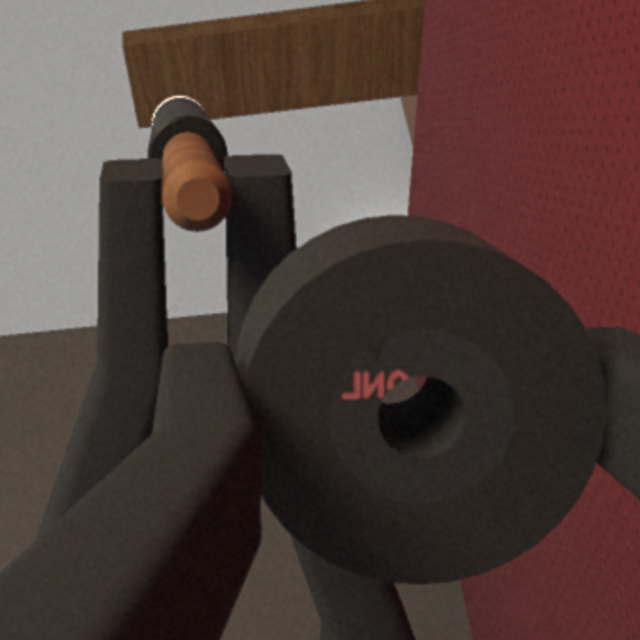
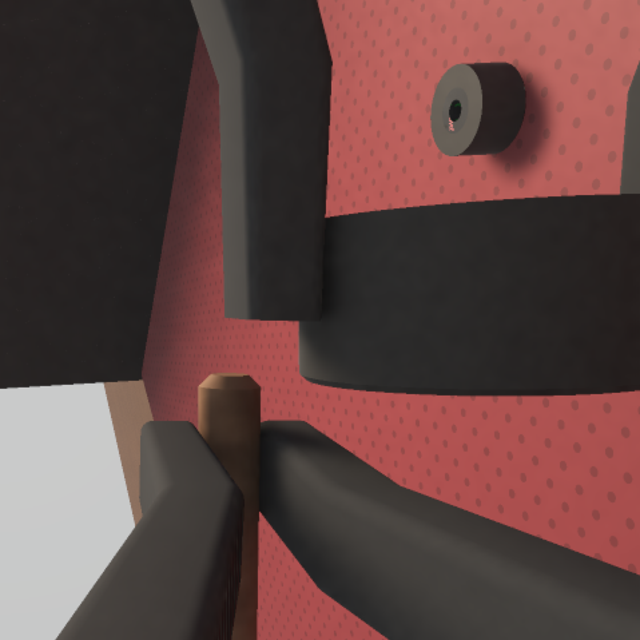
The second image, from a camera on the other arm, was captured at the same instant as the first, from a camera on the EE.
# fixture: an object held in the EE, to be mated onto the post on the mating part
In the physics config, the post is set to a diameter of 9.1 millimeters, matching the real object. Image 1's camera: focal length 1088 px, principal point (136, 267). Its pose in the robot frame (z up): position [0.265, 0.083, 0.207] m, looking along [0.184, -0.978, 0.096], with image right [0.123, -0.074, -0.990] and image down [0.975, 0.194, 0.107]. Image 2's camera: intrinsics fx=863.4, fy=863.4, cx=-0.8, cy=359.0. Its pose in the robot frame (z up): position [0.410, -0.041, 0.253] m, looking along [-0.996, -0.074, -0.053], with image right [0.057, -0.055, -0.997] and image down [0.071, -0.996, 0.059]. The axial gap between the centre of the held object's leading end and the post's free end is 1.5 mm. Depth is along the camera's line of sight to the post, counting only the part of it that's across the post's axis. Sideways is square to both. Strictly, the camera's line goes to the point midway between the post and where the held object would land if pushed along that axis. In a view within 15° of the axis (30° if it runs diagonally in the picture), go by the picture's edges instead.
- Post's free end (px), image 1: (197, 199)
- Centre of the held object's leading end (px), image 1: (390, 367)
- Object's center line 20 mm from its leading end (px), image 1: (421, 417)
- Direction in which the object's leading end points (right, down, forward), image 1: [0.06, -0.19, 0.98]
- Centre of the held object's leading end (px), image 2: (471, 377)
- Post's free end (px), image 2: (229, 374)
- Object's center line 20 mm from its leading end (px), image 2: (471, 214)
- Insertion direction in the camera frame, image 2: [0.01, 1.00, 0.07]
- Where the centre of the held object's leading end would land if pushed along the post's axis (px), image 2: (470, 389)
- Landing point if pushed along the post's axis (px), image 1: (388, 364)
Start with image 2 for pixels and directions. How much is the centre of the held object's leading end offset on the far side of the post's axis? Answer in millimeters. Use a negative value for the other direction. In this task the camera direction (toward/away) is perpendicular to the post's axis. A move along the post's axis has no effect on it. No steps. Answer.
-13.1
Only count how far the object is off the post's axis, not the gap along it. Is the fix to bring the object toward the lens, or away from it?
Away from the lens, 13.1 mm.
